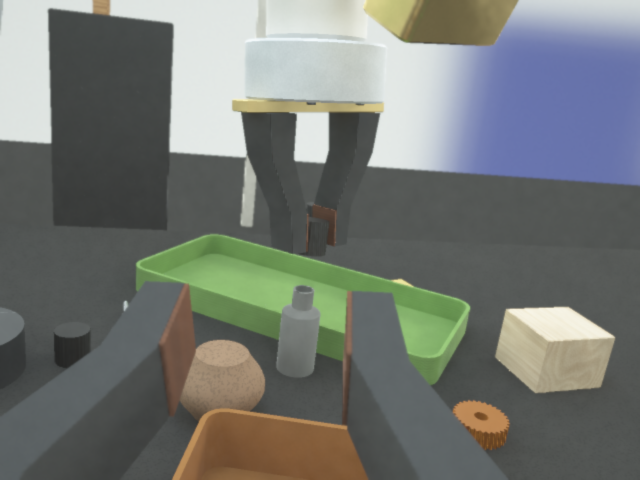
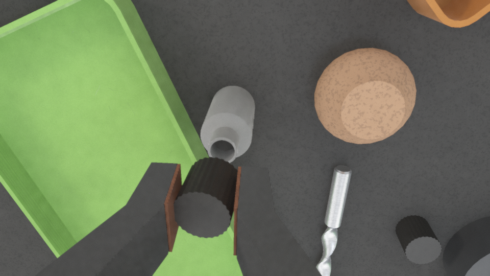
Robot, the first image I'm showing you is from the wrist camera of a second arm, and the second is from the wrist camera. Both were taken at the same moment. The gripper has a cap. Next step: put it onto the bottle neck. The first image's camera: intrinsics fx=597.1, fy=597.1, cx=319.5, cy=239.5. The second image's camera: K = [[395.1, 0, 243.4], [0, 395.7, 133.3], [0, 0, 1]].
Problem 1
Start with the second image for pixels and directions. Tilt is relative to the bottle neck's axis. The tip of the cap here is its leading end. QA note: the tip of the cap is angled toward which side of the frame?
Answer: Right

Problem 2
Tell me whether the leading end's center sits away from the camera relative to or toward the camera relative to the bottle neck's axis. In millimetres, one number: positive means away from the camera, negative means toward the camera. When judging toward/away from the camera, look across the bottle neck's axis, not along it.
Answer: -0.3

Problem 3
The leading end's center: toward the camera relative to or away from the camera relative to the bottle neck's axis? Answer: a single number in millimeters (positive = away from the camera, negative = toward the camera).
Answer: -0.3

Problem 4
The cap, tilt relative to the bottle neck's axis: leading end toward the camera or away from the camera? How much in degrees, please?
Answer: 7° toward
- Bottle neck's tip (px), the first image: (303, 289)
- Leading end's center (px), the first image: (308, 252)
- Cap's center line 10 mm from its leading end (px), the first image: (310, 235)
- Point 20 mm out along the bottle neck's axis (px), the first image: (307, 256)
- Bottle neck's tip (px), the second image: (222, 151)
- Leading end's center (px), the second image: (214, 179)
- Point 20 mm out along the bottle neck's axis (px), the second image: (216, 176)
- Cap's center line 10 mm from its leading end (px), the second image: (208, 197)
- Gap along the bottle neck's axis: 22.6 mm
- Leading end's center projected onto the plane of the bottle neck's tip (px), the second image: (222, 150)
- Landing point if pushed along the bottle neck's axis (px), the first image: (304, 289)

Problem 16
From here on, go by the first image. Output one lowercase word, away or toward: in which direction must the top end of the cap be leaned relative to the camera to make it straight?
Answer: toward
